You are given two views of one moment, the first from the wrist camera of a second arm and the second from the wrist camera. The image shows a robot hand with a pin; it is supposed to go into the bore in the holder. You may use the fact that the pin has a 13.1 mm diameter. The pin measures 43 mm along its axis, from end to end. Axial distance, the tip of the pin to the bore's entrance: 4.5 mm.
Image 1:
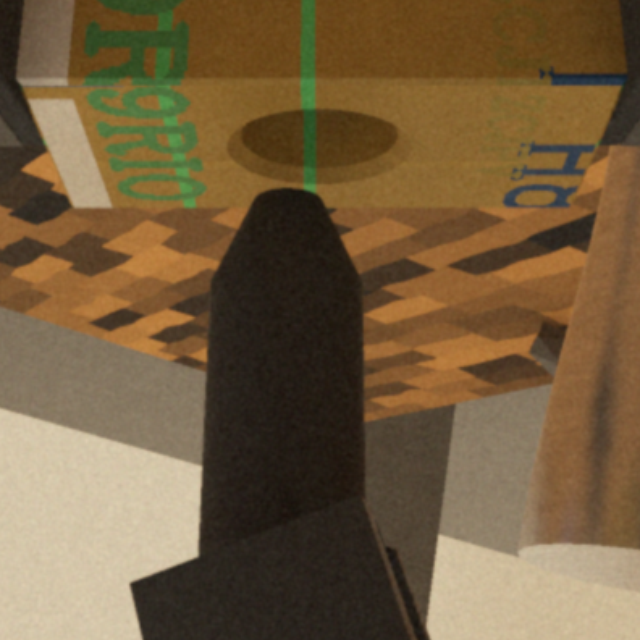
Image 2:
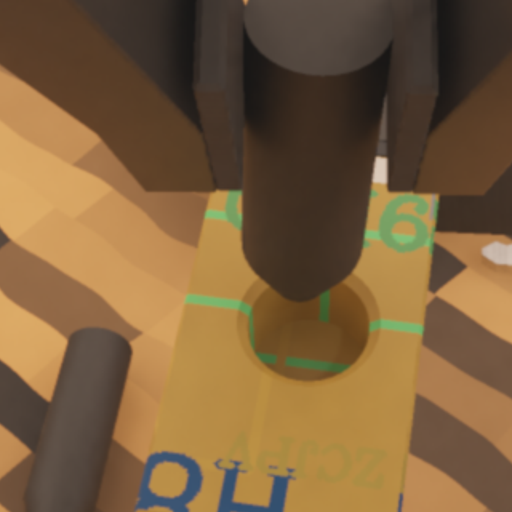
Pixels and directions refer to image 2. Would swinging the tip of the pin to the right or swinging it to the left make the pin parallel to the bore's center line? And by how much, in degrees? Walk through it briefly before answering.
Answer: Tip at (299, 278)
30 mm back along its center line: (312, 113)
If it were straight, that would be at (298, 112)
The difference has a component of 14.0 px to the right
At about 10.67 px/mm, that's 14.0 / 10.67 = 1.3 mm
Its back end leans asin(1.3 / 30) = 2° that way, so its tip points to the left
Final answer: 2 degrees right
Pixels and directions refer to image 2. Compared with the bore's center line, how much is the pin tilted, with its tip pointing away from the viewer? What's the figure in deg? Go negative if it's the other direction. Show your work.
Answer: If it were straight, the pin would be seen about 31° from end-on
It's seen about 31° from end-on
Its back end leans 31 - 31 = 0°
Final answer: 0
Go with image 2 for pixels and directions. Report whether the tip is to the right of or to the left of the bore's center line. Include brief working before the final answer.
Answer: Tip at (299, 278), bore at (308, 321)
Gap along the axis ≈ 4.5 mm
Pushed straight in, it lands at (299, 298)
Its miss has a component of 9.3 px to the left
Scale that way ≈ 8.82 px/mm
Offset = 9.3 / 8.82 = 1.1 mm
Final answer: left
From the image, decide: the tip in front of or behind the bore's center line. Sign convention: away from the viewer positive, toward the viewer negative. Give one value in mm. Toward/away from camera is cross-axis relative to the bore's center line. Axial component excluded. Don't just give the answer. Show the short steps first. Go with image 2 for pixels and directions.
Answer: Image 2: tip at (299, 278), bore at (308, 321)
Image 1: tip at (288, 202), bore at (319, 148)
Let g be the gap along the axis, d the offset away from image 2's camera, and s the offset to the right in image 2
s ≈ -1.1 mm
In image 2 it looks 4.7 mm out along the axis: 0.49 g + 0.87 d + 0.01 s = 4.7
In image 1 it looks 4.7 mm out along the axis: 0.91 g + 0.06 d - 0.4 s = 4.7
Solving: g = 4.5 mm, d = 2.9 mm
Final answer: 2.9
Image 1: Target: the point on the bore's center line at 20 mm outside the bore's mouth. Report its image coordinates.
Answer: (318, 371)
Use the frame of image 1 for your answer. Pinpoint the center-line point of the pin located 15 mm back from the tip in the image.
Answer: (285, 368)
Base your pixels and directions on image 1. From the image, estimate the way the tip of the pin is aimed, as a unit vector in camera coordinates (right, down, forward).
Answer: [0.00, -0.88, 0.48]
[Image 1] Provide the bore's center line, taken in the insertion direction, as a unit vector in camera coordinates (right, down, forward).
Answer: [0.00, -0.90, 0.44]
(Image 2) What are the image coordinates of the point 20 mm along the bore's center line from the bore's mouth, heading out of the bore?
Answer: (309, 223)
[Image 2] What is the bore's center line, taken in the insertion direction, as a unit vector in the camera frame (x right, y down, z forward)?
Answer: [-0.03, 0.59, 0.81]
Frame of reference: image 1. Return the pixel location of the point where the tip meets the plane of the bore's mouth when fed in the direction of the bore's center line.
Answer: (288, 155)
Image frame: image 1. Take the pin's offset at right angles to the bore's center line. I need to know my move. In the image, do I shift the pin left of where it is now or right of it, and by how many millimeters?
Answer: Right of it, 2.7 mm
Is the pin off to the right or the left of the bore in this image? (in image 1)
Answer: The left
